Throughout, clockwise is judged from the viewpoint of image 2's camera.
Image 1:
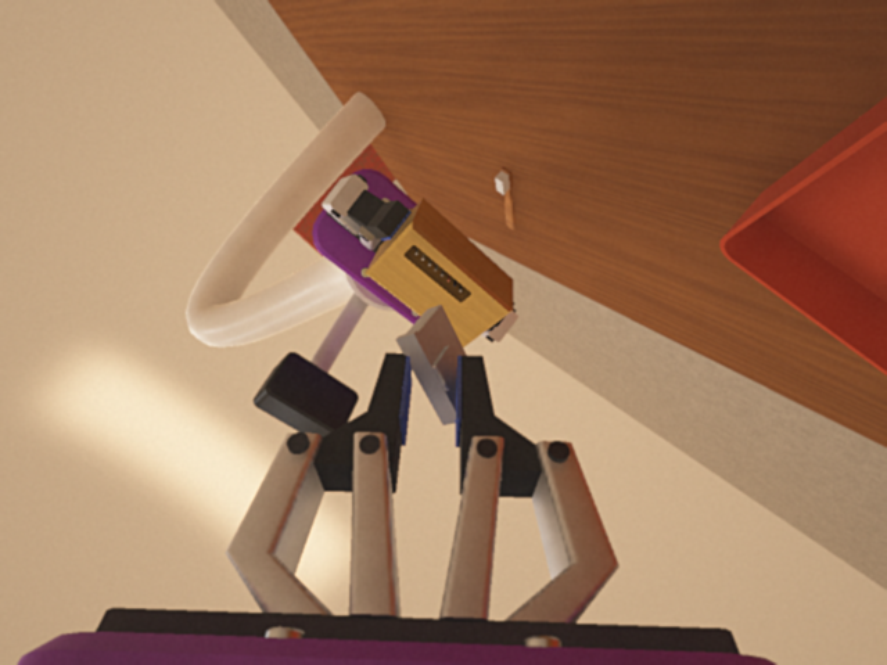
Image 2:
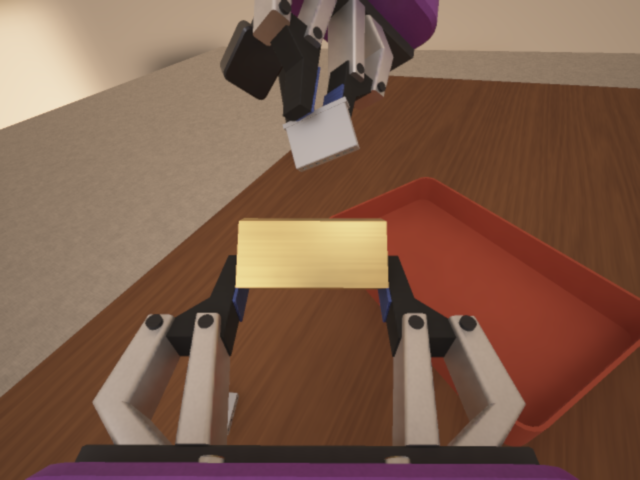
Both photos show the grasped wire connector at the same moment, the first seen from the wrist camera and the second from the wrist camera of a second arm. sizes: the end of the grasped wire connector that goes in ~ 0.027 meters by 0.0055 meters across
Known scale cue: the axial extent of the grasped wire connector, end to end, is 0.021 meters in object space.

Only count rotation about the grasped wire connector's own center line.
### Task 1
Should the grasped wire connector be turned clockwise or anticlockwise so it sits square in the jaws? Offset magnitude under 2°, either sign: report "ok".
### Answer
anticlockwise
